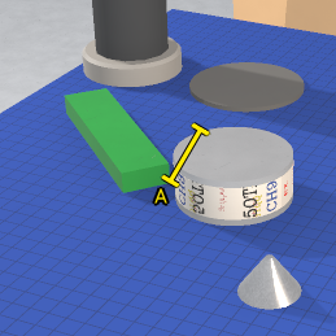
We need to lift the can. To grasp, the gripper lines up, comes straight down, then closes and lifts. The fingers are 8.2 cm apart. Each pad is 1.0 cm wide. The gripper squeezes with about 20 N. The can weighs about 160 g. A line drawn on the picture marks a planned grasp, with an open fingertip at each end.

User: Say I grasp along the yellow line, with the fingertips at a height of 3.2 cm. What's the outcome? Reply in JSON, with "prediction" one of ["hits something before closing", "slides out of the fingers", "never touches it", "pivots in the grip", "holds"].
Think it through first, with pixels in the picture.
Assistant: Open fingertips: (170, 181) and (200, 129)
Way in: clear.
The fingers overlap it by 0.3 cm from their tips.
They meet a corner or a slope.
That's too steep for friction to hold.
Answer: {"prediction": "slides out of the fingers"}
